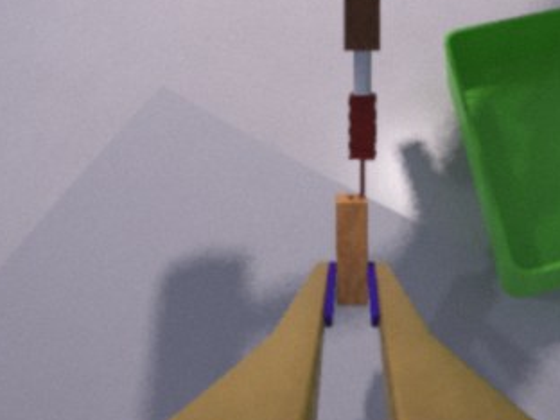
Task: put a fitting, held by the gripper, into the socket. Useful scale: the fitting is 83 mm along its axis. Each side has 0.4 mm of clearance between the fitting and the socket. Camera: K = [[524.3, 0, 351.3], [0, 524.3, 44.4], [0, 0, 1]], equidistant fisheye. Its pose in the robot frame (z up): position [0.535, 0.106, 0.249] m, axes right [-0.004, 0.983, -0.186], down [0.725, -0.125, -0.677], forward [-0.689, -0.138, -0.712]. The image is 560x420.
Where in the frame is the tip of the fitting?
[362, 194]
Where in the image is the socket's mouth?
[351, 197]
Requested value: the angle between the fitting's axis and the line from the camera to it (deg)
74°
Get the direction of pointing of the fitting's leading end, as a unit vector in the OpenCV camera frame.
[0.00, 1.00, 0.00]
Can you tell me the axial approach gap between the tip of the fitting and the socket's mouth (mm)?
1.3 mm
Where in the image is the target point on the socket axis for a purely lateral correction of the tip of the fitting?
[351, 194]
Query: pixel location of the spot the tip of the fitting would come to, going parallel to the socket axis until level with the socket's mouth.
[362, 197]
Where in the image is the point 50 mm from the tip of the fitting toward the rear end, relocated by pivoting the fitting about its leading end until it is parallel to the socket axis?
[362, 56]
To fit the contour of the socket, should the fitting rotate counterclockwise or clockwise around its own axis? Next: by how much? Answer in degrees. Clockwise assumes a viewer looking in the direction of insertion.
Hard to tell from this view: somewhere between 20° clockwise and 26° counterclockwise. I'd look again from closer, or from another side.
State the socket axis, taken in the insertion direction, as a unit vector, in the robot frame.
[0.80, -0.11, -0.60]
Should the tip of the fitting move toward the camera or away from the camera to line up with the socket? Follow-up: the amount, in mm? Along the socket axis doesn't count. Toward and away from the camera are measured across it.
Can't tell exactly from this view: somewhere between 10.0 mm toward and 6.0 mm away. I'd look again from closer, or from another side.
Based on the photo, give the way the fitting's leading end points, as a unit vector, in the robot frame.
[0.73, -0.12, -0.68]
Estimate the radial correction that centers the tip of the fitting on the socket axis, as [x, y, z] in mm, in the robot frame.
[0.2, -4.1, 0.9]
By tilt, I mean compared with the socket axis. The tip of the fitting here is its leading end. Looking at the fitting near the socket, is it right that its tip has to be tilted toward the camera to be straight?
Yes
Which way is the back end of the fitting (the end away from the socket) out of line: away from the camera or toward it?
Toward it
